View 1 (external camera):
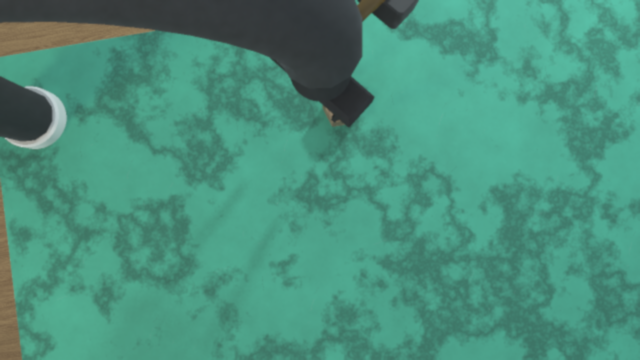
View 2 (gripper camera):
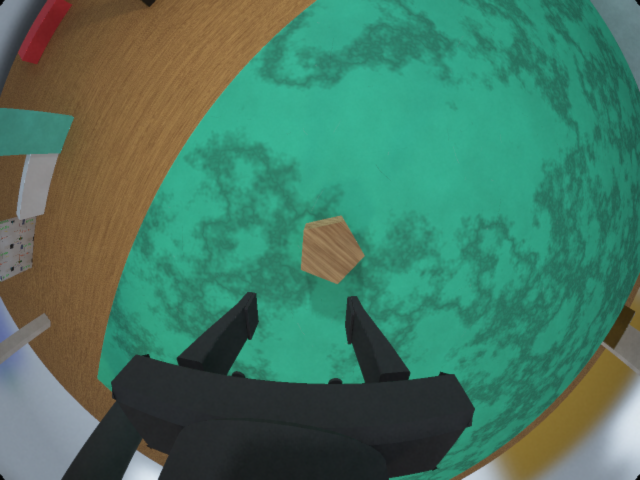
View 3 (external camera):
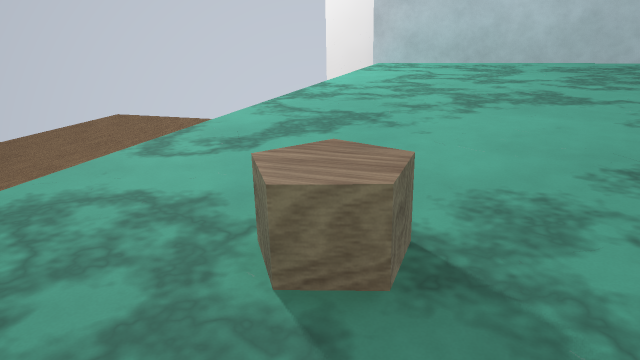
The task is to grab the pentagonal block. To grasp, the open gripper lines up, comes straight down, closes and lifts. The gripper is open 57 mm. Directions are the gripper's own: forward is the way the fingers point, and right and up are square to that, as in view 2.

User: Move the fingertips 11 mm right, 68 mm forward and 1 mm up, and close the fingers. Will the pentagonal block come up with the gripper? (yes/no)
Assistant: no

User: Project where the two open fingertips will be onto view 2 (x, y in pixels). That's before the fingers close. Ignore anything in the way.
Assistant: (286, 270) and (350, 271)

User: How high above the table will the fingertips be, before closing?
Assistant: 13 mm
